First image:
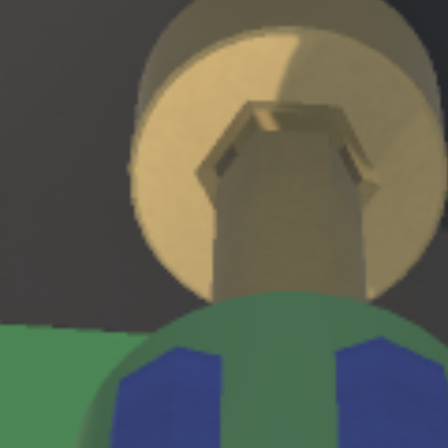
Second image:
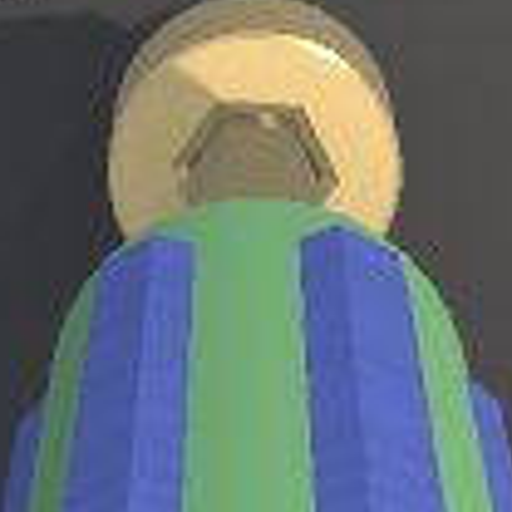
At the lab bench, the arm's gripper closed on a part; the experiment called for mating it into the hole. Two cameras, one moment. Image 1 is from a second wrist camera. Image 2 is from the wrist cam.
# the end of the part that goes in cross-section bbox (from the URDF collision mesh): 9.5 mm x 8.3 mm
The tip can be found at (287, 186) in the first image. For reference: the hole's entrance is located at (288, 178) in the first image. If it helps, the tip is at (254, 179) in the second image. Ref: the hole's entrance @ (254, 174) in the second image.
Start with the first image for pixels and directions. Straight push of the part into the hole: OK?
Yes. It's lined up and straight, so slide it straight in.
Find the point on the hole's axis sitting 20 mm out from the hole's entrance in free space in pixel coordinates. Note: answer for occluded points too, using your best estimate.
(287, 299)
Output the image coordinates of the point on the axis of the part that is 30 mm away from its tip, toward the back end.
(289, 379)
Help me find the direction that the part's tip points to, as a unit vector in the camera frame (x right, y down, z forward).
[0.08, -0.37, 0.92]
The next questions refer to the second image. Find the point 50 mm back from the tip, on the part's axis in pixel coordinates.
(258, 429)
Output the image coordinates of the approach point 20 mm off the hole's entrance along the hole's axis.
(257, 260)
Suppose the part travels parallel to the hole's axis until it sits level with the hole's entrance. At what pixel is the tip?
(254, 174)
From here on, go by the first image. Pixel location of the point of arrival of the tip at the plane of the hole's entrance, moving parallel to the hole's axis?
(287, 179)
